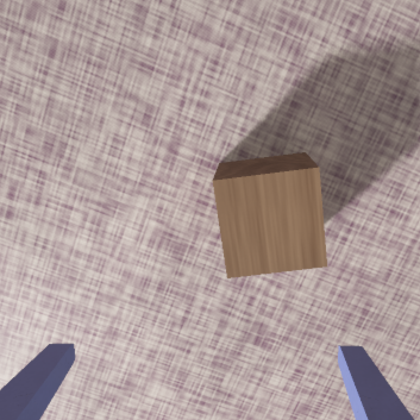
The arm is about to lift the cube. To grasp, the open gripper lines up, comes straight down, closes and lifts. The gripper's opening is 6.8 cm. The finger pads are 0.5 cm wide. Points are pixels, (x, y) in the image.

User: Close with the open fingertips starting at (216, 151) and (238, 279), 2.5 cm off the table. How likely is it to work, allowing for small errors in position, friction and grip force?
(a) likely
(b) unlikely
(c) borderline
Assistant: a
